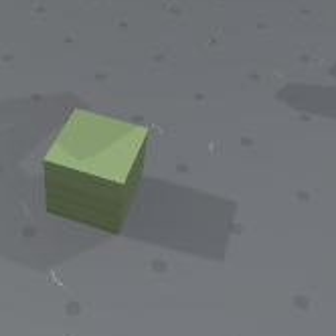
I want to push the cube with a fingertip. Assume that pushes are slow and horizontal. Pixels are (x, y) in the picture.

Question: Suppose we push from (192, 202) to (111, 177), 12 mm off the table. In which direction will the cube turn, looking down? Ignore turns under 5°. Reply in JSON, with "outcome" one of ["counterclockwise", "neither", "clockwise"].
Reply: {"outcome": "neither"}
